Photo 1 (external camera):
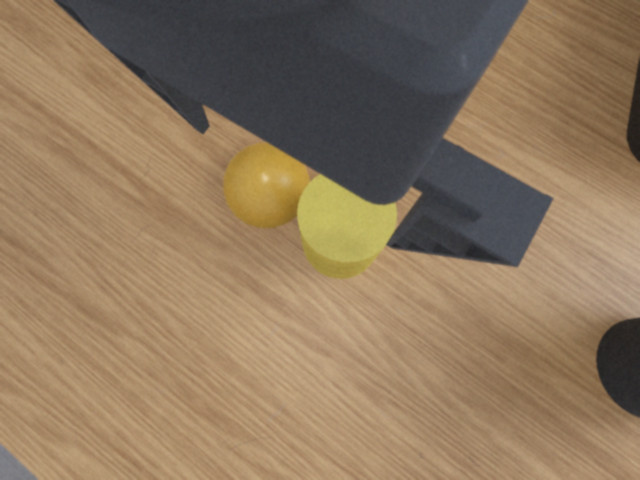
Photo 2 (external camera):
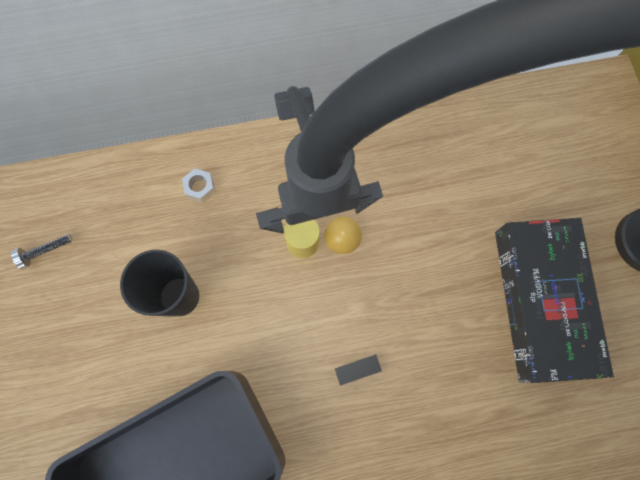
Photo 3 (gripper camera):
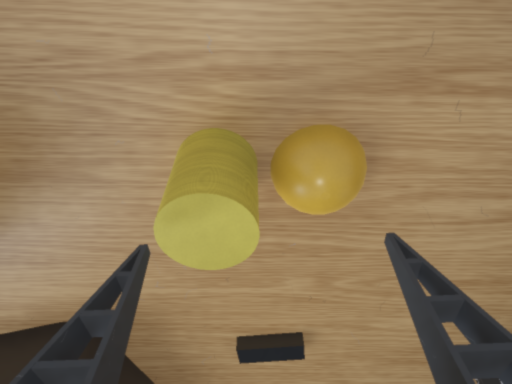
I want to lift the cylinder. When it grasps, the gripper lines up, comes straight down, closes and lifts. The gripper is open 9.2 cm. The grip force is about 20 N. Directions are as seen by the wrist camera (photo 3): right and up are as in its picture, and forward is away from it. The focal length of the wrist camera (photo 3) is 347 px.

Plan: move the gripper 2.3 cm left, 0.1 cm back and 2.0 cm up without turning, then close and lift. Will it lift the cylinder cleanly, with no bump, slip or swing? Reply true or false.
false

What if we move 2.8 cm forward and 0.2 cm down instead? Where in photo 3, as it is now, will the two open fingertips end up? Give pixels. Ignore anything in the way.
(167, 244) and (363, 234)
